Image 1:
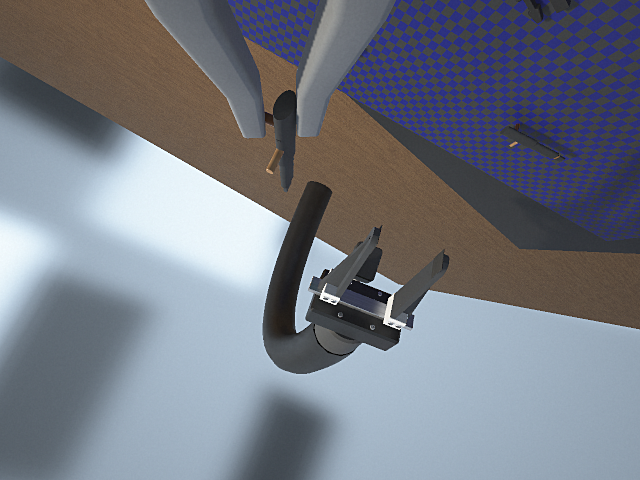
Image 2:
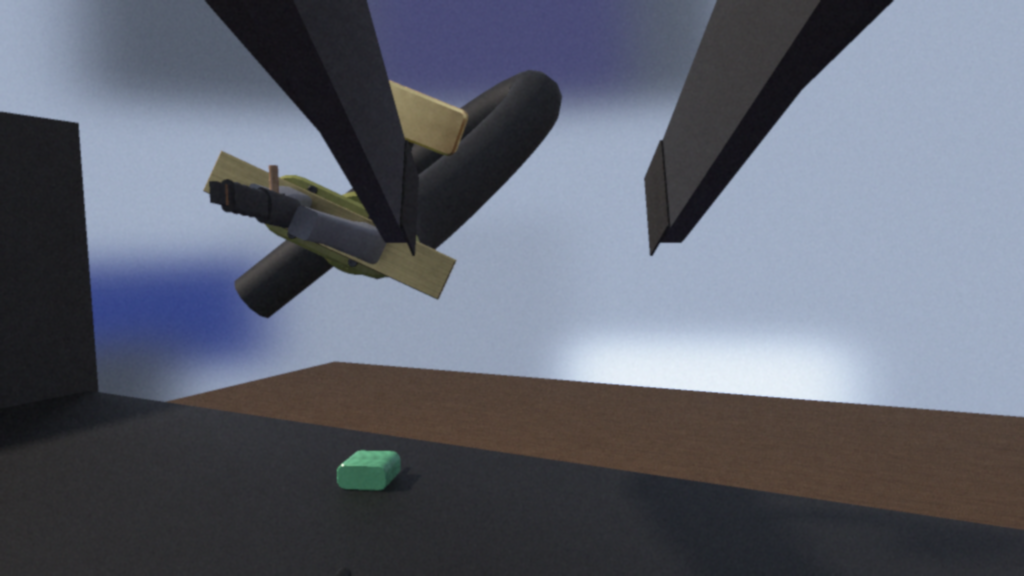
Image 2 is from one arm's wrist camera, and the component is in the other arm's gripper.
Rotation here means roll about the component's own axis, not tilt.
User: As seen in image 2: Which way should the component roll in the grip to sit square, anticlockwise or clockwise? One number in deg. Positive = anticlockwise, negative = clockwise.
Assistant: -27
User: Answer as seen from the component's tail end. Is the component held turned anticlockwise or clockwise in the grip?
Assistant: Clockwise
